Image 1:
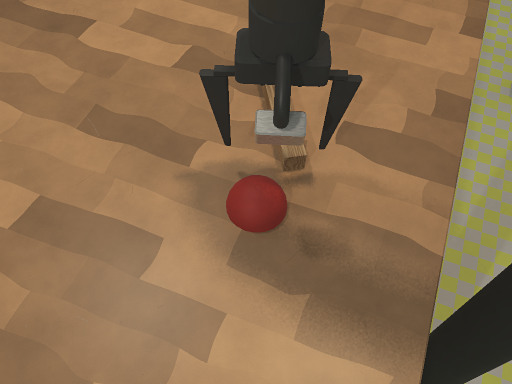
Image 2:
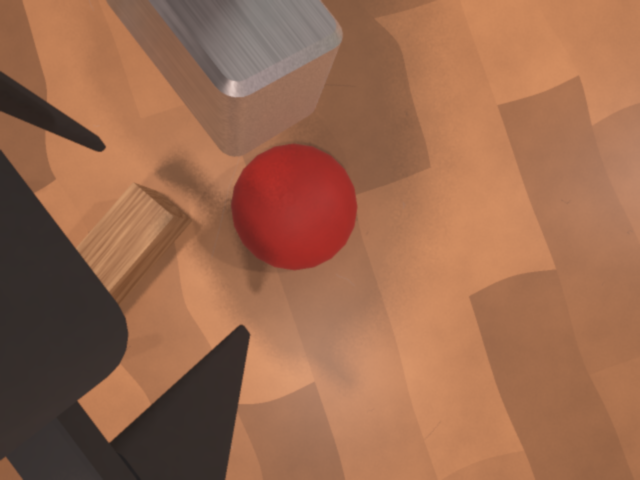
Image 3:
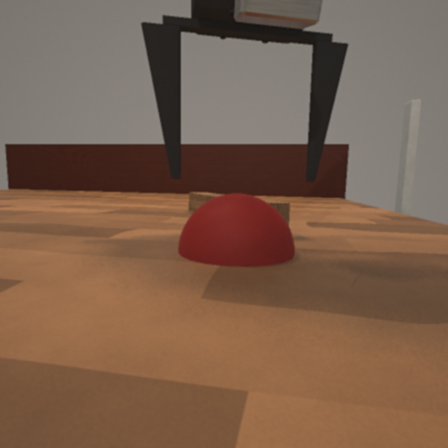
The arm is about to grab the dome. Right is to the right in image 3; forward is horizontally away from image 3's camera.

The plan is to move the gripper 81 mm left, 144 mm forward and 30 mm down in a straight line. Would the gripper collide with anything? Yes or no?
Yes
